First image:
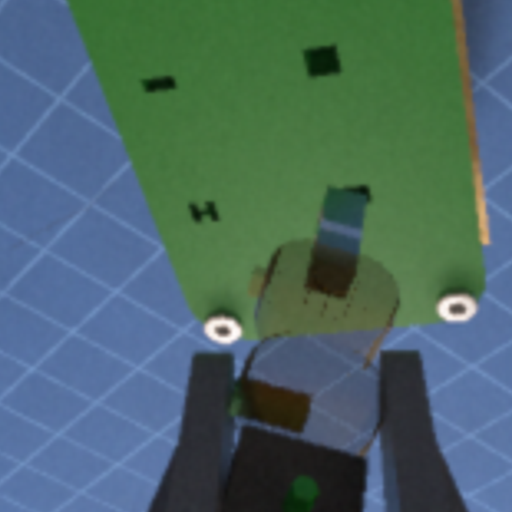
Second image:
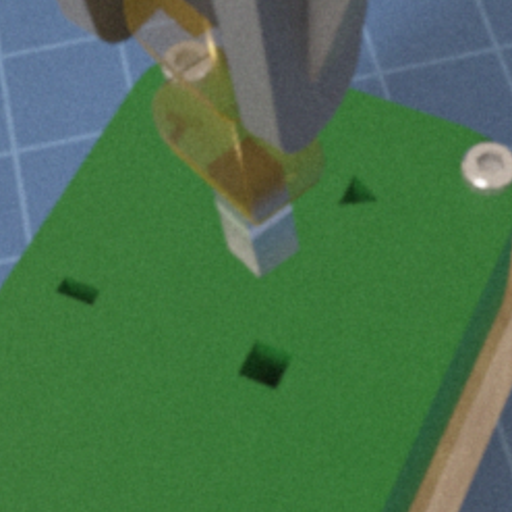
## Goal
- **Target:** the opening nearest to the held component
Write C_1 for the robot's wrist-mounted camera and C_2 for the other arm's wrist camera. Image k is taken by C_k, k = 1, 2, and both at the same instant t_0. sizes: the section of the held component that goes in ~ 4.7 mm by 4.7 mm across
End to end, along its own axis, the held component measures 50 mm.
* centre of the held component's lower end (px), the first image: (342, 204)
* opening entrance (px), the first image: (322, 61)
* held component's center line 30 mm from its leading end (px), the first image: (306, 417)
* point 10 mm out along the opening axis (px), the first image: (319, 101)
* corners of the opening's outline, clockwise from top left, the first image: (301, 49), (336, 44), (342, 73), (308, 77)
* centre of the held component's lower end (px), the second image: (264, 250)
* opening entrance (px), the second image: (266, 364)
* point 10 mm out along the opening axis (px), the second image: (258, 321)
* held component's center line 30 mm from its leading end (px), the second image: (208, 15)
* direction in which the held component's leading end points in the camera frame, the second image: [0.09, 0.53, 0.84]
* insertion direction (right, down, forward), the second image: [0.03, 0.48, 0.88]
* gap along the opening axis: 29.1 mm
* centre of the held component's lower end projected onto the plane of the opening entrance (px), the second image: (284, 389)
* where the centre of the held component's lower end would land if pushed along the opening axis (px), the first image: (347, 69)
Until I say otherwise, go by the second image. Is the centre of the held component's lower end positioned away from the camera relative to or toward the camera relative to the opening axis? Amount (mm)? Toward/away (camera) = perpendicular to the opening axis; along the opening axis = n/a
toward, 3.5 mm
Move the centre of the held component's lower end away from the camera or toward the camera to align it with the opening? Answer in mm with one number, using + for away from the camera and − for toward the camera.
+3.5
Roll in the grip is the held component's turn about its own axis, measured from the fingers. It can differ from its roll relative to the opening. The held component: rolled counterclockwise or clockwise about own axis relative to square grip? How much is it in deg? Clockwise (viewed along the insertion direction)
clockwise, 14°
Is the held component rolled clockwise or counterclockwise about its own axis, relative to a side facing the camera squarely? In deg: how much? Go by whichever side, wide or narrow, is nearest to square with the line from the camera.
counterclockwise, 28°
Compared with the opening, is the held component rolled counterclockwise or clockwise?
clockwise
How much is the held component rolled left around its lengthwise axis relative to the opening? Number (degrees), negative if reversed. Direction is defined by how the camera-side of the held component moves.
+25
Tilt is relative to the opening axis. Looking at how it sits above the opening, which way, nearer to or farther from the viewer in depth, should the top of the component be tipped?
Toward the viewer
